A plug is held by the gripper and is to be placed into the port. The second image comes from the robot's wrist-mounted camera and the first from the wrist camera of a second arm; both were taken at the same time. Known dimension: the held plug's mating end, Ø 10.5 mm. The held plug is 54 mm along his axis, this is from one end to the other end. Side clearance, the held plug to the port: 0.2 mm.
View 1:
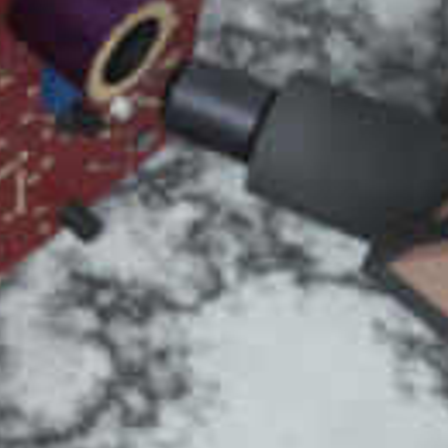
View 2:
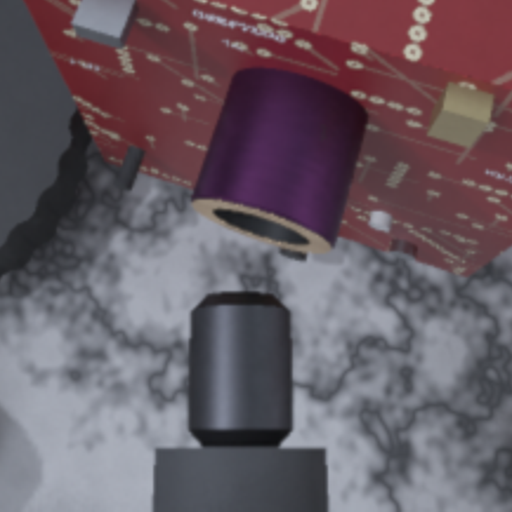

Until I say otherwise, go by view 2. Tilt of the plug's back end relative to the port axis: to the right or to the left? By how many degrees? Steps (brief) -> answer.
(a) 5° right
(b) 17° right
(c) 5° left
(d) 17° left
Tip at (240, 296)
10 mm back along its center line: (240, 402)
If it were straight, that would be at (210, 397)
The difference has a component of 30.6 px to the right
At about 10.12 px/mm, that's 30.6 / 10.12 = 3.0 mm
Its back end leans asin(3.0 / 10) = 17° that way, so its tip points to the left
Final answer: b
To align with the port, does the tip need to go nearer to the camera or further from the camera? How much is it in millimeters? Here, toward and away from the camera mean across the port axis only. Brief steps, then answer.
View 2: tip at (240, 296), port at (260, 227)
View 1: tip at (171, 89), port at (131, 51)
Let g be the gap along the axis, d the offset away from view 2's camera, and s the offset to the right in view 2
s ≈ 0.1 mm
In view 2 it looks 7.3 mm out along the axis: 0.98 g + 0.19 d = 7.3
In view 1 it looks 0.7 mm across the axis (down is positive): 0.55 d - 0.84 s = 0.7
Solving: g = 7.2 mm, d = 1.4 mm
Final answer: nearer, 1.4 mm
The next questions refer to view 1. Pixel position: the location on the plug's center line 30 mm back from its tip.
(394, 180)
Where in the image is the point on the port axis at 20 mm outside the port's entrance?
(247, 143)
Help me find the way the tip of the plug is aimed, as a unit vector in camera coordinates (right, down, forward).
[-0.87, -0.39, 0.29]
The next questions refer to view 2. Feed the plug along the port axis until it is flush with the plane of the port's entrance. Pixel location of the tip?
(260, 229)
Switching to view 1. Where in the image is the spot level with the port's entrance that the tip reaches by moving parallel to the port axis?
(130, 57)
